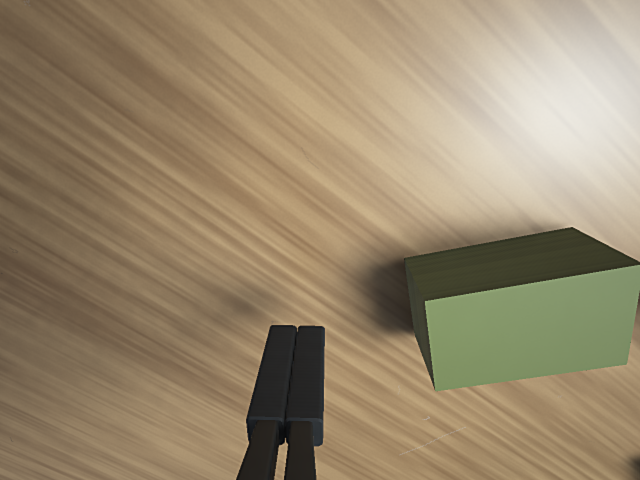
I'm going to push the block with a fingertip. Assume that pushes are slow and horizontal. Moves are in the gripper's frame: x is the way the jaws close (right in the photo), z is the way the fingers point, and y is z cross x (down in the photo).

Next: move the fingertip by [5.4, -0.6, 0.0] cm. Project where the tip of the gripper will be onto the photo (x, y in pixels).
[445, 325]

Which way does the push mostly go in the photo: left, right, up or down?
right

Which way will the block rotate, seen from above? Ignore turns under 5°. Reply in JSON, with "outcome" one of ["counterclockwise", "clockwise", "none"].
{"outcome": "none"}
